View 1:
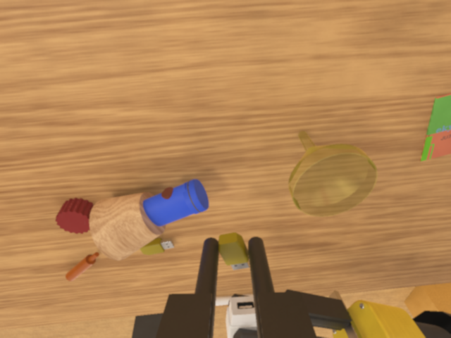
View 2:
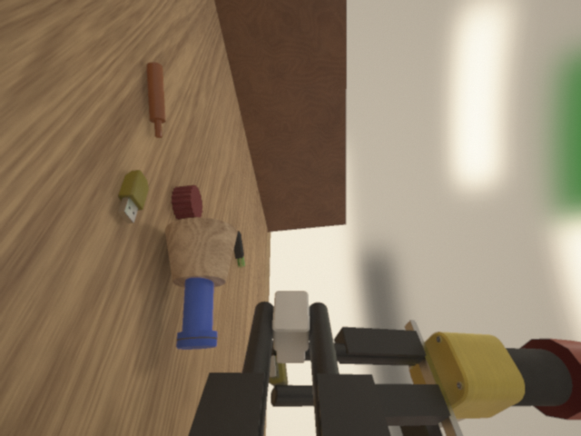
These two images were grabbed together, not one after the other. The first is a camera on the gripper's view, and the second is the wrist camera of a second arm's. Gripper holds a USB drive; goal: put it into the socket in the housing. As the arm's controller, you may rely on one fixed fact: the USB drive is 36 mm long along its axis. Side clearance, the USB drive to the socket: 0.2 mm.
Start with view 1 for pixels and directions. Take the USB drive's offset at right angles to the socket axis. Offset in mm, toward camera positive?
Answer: -10.1 mm
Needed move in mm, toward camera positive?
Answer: 10.1 mm
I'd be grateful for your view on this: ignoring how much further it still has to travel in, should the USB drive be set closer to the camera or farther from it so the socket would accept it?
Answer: closer
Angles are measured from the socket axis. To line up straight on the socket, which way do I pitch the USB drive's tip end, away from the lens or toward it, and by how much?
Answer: Toward the lens, 14°
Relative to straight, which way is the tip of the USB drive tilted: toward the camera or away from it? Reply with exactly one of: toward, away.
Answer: away
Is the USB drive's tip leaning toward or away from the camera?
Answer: It's leaning away from the camera.
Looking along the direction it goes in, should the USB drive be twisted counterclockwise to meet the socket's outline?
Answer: Yes.
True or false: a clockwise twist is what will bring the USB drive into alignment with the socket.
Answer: False
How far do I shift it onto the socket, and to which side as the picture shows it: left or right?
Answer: 7.2 mm to the right
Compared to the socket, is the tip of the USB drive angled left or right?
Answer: Right.
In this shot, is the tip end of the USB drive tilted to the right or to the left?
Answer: It's tilted to the right.
